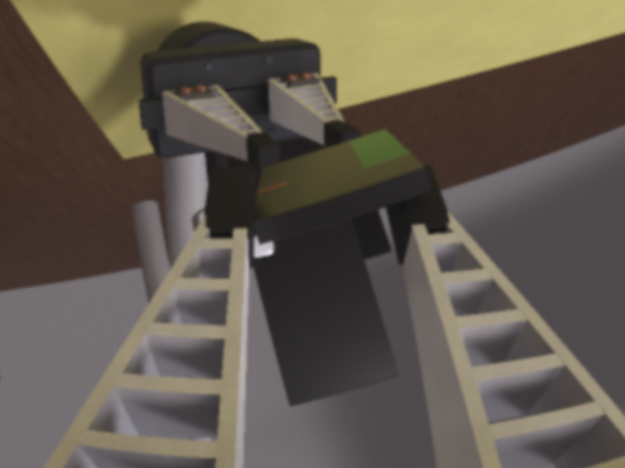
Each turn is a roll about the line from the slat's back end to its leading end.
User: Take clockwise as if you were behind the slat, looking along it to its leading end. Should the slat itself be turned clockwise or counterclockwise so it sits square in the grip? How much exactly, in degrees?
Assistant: Clockwise, 18°

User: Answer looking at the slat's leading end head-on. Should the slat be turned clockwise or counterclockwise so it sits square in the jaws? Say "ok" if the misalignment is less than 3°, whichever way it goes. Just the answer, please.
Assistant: Counterclockwise

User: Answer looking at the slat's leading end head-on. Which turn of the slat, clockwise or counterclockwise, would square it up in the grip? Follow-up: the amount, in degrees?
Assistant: Counterclockwise, 18°
